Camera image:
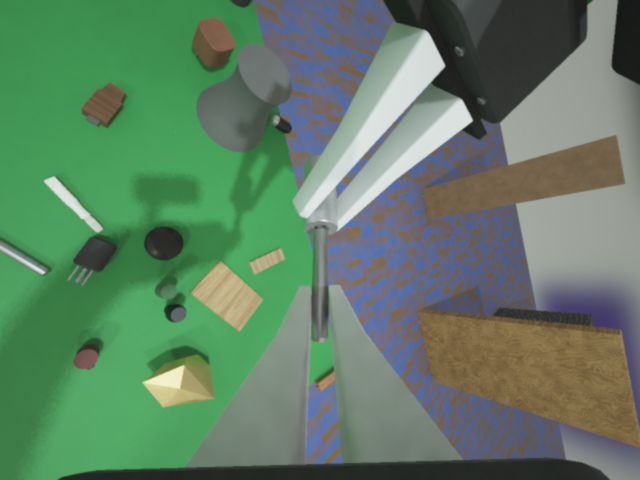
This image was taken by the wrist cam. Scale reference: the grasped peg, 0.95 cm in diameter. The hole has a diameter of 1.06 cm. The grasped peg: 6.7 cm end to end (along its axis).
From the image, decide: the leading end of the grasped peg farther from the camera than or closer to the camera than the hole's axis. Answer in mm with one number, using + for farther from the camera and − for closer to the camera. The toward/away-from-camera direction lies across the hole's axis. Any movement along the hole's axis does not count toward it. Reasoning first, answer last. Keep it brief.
Tip at (321, 229), hole at (320, 229)
Gap along the axis ≈ 1.7 mm
Pushed straight in, it lands at (320, 227)
Its miss has a component of 1.7 px closer to the camera
Scale that way ≈ 0.71 px/mm
Offset = 1.7 / 0.71 = 2.4 mm
Final answer: -2.4
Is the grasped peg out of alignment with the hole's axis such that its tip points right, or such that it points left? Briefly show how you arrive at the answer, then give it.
Tip at (321, 229)
50 mm back along its center line: (319, 309)
If it were straight, that would be at (323, 310)
The difference has a component of 3.2 px left
At about 1.81 px/mm, that's 3.2 / 1.81 = 1.8 mm
Its tail end leans asin(1.8 / 50) = 2° that way, so its tip points right
Final answer: right
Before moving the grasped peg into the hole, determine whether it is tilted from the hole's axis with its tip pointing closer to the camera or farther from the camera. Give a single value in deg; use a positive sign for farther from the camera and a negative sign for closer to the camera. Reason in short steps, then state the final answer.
If it were straight, the grasped peg would be seen about 63° from end-on
It's seen about 62° from end-on
Its tail end leans 63 - 62 = 1° closer to the camera, so its tip points farther from the camera
Final answer: 1
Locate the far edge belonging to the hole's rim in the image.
(321, 232)
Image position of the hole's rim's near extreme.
(320, 225)
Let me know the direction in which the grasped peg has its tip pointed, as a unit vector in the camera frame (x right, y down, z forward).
[0.01, -0.90, 0.43]
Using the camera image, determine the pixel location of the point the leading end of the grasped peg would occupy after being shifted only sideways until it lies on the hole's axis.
(320, 231)
